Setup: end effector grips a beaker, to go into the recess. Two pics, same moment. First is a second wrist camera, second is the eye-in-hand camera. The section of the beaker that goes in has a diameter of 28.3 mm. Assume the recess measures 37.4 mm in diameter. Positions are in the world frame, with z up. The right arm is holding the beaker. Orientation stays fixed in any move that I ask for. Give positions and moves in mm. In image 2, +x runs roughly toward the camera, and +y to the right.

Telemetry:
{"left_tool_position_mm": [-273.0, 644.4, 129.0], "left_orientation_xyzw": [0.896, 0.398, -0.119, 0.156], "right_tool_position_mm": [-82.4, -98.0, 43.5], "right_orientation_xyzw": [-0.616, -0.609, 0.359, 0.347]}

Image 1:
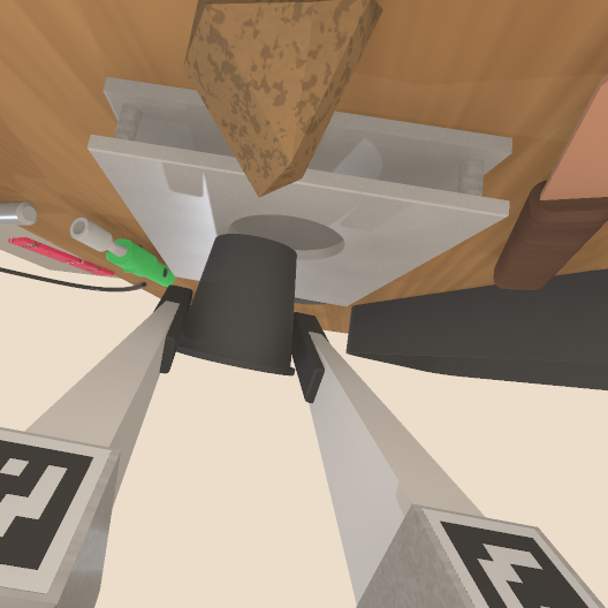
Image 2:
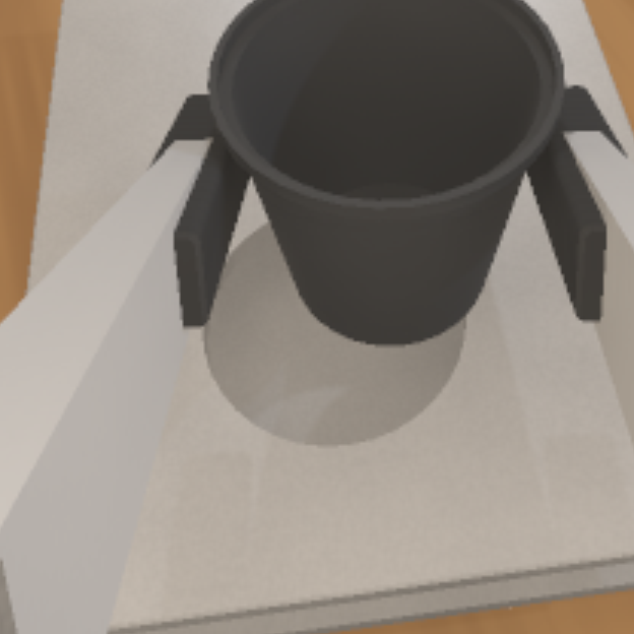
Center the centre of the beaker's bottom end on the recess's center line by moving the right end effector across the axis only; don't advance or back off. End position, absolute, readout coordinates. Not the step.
[-74.8, -106.1, 43.5]

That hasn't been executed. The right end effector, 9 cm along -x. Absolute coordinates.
[-172.4, -98.0, 43.5]
